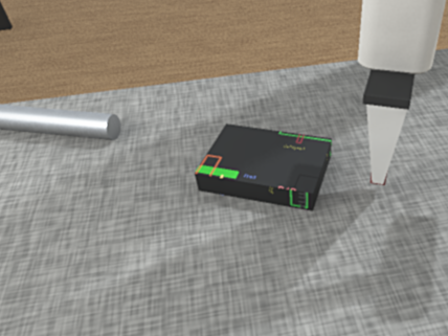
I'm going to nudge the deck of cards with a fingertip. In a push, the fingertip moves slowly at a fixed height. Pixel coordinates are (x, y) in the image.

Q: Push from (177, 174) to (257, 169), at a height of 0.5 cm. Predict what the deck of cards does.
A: It slides along with almost no turn.
